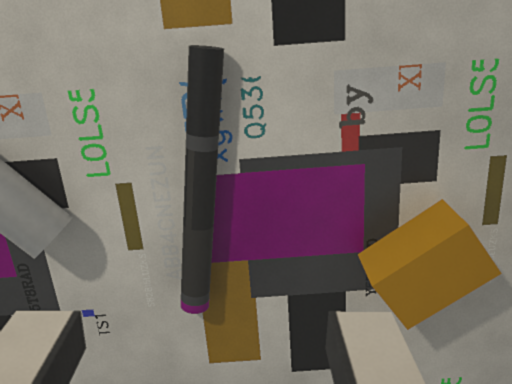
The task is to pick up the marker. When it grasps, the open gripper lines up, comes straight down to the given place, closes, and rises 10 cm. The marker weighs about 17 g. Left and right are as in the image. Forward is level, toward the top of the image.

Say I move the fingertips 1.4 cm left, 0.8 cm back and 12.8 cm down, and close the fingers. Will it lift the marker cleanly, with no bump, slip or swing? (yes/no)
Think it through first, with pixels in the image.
Open fingertips: [140, 184] and [259, 185]
Their height above the table: 0.3 cm
Way in: clear.
The fingers overlap it by 1.3 cm from their tips.
Width at the pads: 1.6 cm
Once gripped, the pads press on it head-on.
Weight: about 17 g
Center of mass: [200, 189], 0.1 cm horizontally from the middle of where it's gripped
The pads can hold that.
Answer: yes
